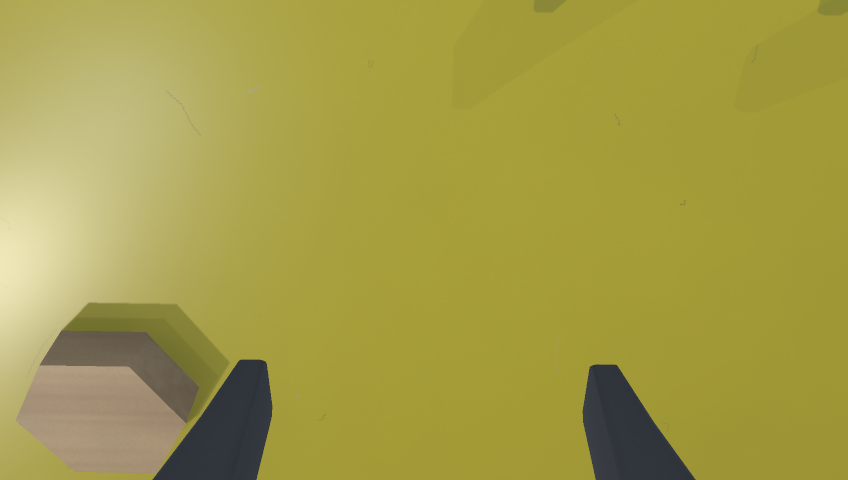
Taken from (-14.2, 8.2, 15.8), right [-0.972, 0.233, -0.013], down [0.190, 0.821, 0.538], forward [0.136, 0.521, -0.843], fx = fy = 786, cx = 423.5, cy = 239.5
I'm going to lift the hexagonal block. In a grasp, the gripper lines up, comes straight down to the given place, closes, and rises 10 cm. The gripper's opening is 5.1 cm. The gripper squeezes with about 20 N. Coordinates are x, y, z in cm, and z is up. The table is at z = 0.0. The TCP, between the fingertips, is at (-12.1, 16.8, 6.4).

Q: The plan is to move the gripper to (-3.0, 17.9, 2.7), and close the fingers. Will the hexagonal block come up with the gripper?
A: No

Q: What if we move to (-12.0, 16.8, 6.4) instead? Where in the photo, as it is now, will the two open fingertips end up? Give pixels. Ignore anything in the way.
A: (268, 385) and (584, 390)

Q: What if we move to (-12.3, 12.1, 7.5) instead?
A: (135, 155) and (569, 160)

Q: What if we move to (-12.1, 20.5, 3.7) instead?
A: (350, 424) and (587, 427)

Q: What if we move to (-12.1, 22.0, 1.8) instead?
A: (373, 405) and (581, 408)

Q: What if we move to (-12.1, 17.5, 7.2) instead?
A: (276, 450) and (599, 455)

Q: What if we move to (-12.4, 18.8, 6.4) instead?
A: (327, 463) and (621, 468)

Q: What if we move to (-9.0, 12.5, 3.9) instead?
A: (35, 121) and (343, 125)
